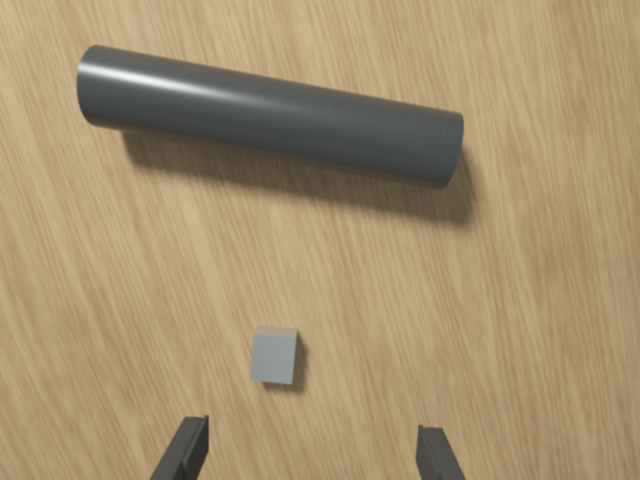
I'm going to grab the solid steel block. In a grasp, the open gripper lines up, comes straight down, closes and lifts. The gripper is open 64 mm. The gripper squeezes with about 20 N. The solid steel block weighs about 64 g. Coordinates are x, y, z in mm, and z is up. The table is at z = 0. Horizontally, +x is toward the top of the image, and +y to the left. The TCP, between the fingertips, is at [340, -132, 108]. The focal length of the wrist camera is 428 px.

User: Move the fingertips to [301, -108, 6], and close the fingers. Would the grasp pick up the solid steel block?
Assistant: No.
